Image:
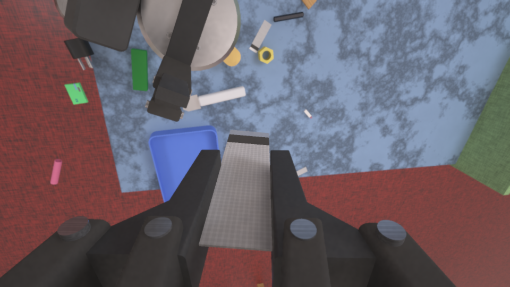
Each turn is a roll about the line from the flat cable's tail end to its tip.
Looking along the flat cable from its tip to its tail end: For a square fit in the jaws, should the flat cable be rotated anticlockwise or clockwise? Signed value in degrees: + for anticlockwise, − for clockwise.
-5
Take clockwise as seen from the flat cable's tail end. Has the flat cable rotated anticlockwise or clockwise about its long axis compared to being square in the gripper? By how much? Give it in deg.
clockwise, 5 degrees
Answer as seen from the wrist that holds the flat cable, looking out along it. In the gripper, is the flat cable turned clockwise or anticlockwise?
clockwise
